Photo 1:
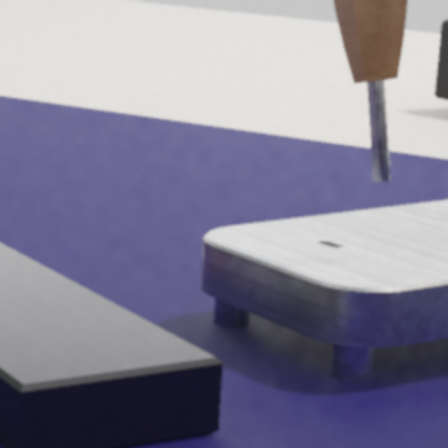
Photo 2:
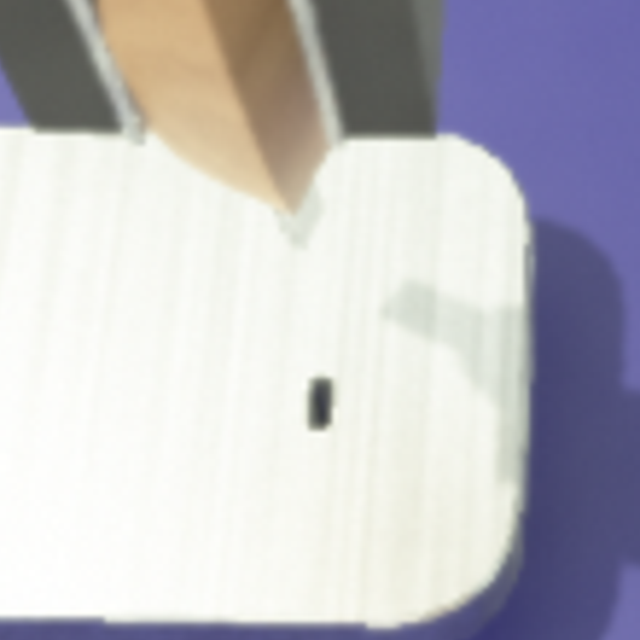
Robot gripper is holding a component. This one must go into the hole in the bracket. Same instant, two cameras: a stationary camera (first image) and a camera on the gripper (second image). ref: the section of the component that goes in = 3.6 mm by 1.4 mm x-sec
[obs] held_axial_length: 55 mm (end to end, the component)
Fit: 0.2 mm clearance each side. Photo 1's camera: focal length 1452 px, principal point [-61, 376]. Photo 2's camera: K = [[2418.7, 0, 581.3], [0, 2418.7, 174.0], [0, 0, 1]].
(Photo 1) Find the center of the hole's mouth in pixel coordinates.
[330, 244]
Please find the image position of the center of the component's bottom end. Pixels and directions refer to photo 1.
[381, 181]
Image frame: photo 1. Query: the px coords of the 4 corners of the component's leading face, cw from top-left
[372, 181], [382, 180], [391, 181], [381, 182]
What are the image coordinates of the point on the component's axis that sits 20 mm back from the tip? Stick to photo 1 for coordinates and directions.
[371, 22]
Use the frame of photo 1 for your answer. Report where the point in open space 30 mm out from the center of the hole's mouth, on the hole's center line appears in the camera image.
[349, 16]
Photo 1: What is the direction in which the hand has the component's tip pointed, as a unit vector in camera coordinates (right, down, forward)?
[0.11, 0.98, 0.16]
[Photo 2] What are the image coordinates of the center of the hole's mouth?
[319, 403]
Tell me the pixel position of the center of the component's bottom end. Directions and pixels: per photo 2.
[306, 225]
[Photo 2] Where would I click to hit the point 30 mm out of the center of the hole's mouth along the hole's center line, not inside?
[257, 198]
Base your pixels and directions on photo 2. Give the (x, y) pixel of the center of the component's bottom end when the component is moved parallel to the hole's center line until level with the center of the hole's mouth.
[324, 291]
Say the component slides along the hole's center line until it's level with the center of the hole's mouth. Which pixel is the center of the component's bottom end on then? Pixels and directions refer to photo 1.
[374, 257]
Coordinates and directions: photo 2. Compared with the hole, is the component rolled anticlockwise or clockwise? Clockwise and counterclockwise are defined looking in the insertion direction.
Clockwise
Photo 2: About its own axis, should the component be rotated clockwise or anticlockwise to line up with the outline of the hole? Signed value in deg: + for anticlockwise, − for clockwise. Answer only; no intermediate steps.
23
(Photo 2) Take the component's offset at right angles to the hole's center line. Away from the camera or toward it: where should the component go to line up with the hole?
Toward it
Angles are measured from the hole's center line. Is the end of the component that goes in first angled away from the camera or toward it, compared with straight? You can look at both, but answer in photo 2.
away
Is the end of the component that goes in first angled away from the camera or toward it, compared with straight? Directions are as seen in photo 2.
away
